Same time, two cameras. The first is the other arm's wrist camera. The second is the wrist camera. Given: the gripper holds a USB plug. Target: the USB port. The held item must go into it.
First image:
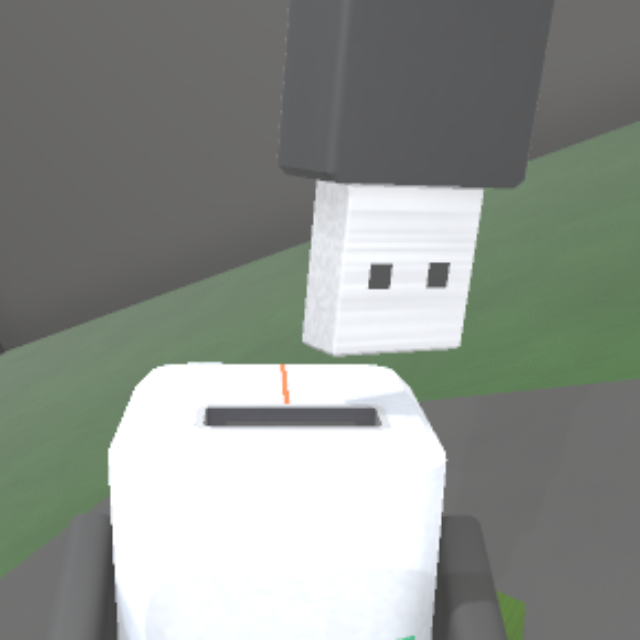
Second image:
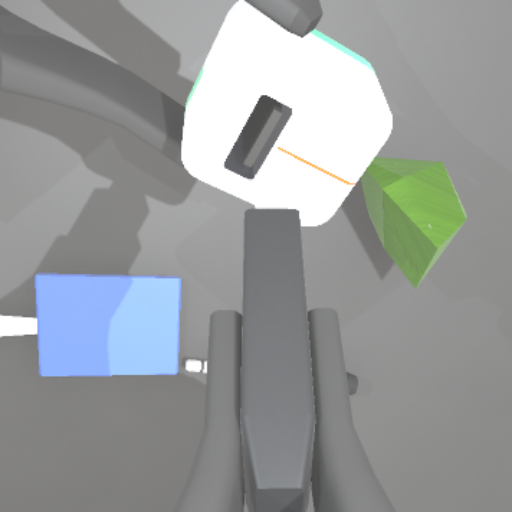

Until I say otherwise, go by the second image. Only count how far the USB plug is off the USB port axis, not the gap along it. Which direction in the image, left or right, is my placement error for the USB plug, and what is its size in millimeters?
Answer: Right, 1.2 mm

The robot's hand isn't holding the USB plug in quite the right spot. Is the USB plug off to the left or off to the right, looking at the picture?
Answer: It's off to the right.

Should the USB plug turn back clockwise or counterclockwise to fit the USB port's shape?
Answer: clockwise

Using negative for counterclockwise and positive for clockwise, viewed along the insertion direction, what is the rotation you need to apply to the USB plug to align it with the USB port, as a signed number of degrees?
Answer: +29°

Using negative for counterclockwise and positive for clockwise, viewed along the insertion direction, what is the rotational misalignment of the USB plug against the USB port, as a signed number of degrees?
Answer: -29°

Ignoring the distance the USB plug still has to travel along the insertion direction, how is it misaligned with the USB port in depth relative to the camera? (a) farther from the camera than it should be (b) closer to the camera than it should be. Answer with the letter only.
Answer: a

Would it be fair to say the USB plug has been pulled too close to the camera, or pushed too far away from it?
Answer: pushed

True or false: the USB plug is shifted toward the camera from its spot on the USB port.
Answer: False

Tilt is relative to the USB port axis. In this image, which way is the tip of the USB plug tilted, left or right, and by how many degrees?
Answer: Right, 2 degrees

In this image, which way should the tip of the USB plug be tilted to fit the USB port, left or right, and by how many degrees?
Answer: Left, 2 degrees

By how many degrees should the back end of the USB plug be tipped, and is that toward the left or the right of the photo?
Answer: 2°, toward the right.

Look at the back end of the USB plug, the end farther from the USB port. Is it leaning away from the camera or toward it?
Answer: Away

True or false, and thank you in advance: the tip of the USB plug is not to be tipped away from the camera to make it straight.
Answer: False

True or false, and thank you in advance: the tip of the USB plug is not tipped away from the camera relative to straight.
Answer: True
